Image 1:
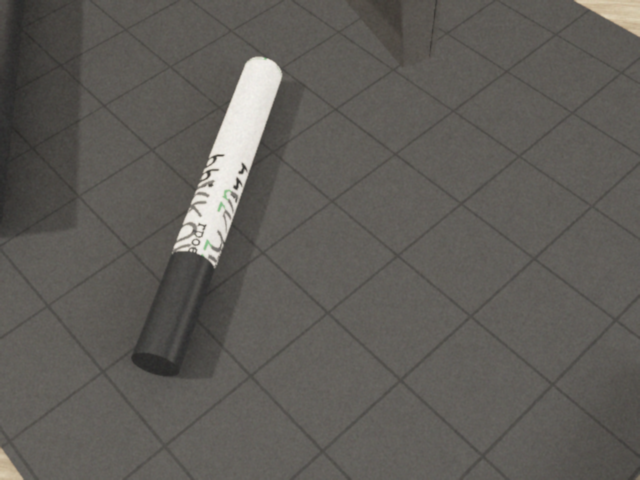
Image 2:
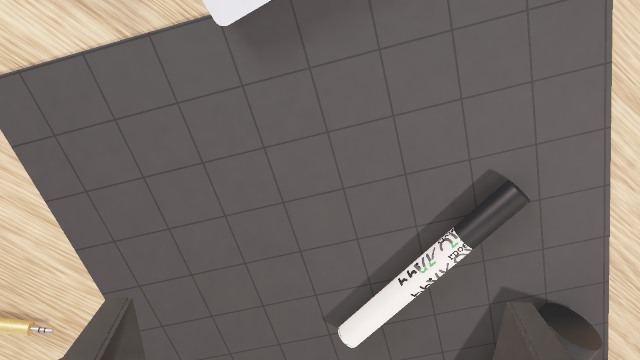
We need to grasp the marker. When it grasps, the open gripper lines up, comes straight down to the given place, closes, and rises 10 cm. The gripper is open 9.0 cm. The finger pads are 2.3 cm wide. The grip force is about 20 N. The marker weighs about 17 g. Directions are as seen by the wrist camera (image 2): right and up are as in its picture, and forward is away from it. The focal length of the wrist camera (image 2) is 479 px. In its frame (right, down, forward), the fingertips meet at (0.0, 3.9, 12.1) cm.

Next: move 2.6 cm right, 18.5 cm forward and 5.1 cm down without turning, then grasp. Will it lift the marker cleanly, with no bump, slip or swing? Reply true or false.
true
